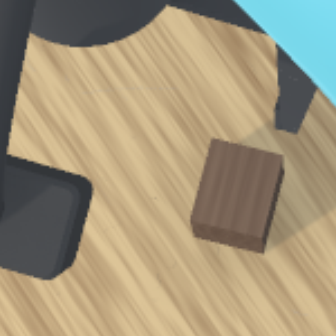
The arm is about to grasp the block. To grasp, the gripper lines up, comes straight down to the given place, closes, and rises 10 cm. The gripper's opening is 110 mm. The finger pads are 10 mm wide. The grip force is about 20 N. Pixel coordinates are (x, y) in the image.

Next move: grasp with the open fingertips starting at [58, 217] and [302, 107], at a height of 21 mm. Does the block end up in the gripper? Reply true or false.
false
